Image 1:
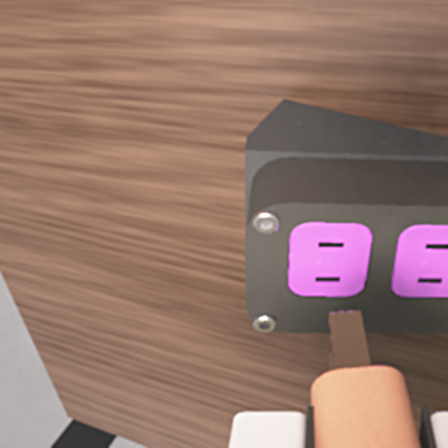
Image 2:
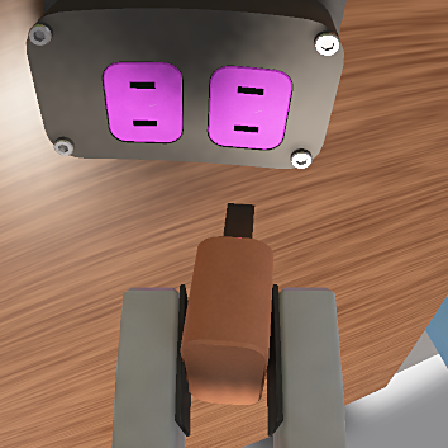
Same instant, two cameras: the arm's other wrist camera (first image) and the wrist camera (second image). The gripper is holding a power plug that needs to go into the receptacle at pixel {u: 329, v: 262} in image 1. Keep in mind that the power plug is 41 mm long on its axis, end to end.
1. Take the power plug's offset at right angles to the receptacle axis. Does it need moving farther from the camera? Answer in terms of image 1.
Yes.
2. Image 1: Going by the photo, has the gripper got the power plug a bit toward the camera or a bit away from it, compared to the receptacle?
A bit toward the camera, 12 mm.
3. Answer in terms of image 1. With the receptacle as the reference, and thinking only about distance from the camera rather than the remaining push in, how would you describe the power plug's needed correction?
Further from the camera
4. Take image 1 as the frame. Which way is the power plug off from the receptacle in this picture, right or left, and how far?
Right, 2 mm
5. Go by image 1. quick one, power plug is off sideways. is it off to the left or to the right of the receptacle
to the right
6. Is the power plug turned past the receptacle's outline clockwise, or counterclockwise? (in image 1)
counterclockwise
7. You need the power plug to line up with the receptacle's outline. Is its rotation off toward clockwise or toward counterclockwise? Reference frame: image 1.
It's off toward counterclockwise.
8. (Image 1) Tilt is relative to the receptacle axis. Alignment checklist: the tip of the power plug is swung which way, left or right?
left
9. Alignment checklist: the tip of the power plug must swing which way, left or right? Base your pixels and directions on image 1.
right
